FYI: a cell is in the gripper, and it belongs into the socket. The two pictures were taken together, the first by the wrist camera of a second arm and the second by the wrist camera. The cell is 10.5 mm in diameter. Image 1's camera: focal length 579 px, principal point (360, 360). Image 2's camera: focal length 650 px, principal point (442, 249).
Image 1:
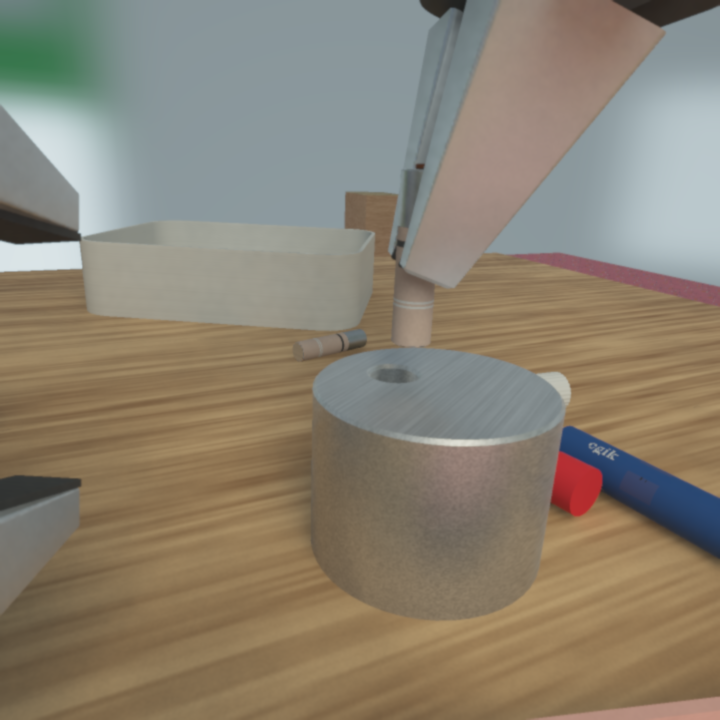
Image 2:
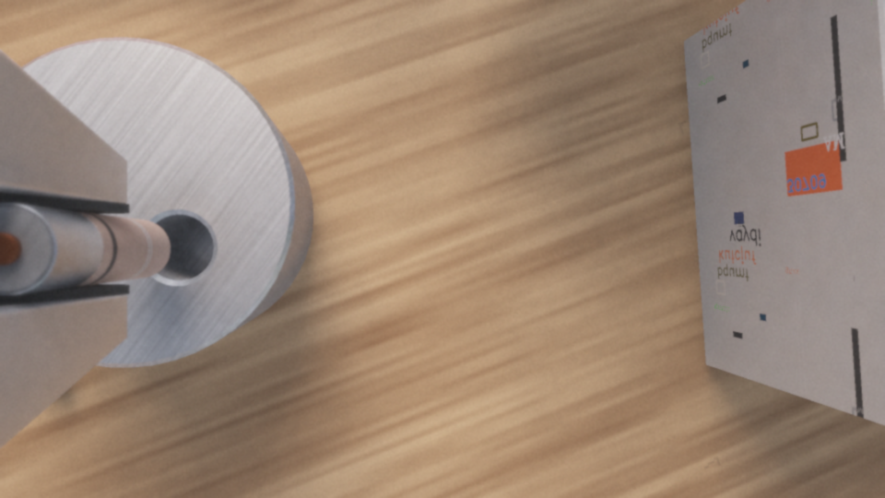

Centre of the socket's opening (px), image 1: (394, 373)
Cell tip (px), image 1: (410, 342)
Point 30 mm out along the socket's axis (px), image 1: (400, 262)
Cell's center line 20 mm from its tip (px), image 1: (415, 267)
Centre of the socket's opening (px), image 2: (177, 247)
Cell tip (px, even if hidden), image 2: (140, 248)
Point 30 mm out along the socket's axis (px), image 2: (119, 247)
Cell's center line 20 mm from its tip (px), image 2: (94, 248)
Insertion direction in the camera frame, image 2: [-0.12, 0.00, 0.99]
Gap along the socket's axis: 9 mm
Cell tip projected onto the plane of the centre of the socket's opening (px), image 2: (156, 248)
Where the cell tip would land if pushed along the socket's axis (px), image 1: (408, 372)
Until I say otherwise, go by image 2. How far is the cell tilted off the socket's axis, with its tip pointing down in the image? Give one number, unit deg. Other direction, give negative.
0
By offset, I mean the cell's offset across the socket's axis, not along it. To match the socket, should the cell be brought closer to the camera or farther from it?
Closer
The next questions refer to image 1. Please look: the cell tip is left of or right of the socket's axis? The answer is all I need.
Right
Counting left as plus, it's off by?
-4 mm
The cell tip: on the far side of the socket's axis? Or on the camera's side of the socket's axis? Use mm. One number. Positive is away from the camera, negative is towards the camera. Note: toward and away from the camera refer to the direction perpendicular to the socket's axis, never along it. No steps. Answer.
1
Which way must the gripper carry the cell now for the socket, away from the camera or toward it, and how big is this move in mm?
Toward the camera, 1 mm.
